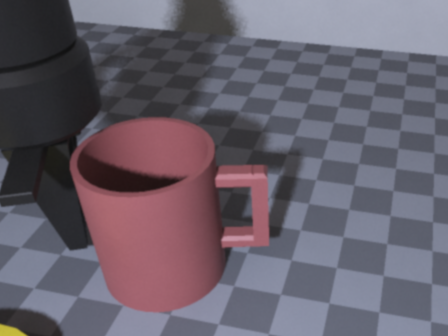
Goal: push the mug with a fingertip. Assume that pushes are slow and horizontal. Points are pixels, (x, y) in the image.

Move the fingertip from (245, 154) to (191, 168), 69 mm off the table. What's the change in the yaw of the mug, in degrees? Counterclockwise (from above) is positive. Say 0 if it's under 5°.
0

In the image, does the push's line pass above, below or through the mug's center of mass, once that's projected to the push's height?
Through it

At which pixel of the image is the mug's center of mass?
(168, 221)
